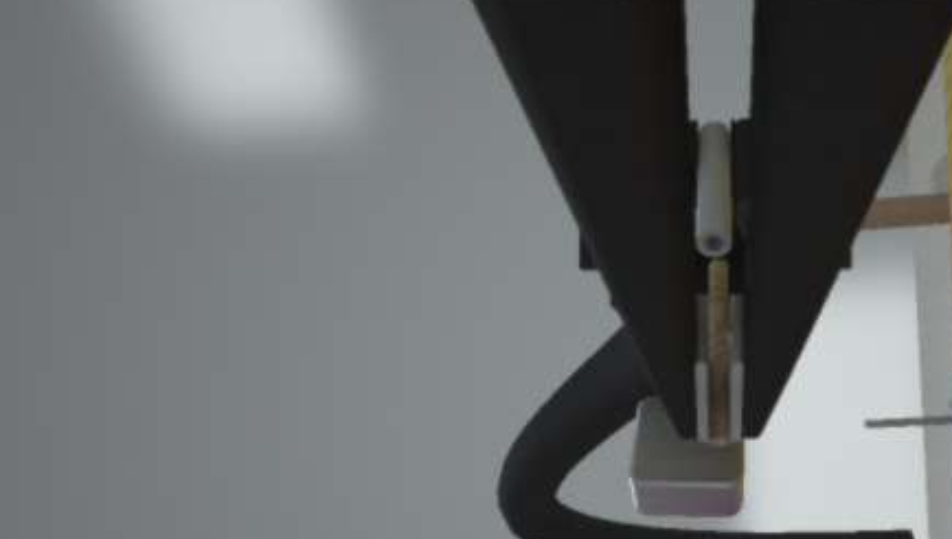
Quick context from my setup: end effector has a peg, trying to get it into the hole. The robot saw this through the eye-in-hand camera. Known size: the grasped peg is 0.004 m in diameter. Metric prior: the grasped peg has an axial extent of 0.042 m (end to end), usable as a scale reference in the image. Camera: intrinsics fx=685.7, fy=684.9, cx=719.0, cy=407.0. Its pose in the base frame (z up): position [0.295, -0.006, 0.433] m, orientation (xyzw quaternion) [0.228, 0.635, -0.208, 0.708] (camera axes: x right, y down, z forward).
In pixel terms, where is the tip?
[719, 265]
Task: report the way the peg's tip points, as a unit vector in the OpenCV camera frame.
[0.00, -0.90, 0.43]
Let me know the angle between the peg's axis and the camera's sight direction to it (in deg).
53 degrees
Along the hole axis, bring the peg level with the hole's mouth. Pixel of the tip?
[719, 243]
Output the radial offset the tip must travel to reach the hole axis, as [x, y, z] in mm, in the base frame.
[-0.2, 0.0, 1.2]
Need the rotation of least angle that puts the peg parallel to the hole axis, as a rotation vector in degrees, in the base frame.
[-1, 0, 8]
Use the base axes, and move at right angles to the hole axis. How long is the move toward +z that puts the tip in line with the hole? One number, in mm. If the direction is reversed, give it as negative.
1.2
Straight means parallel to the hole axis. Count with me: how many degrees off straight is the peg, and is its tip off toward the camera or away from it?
8 degrees, toward the camera.
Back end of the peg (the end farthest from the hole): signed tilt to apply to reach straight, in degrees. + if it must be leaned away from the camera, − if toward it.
-8°
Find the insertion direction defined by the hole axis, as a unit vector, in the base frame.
[-0.04, -1.00, 0.00]
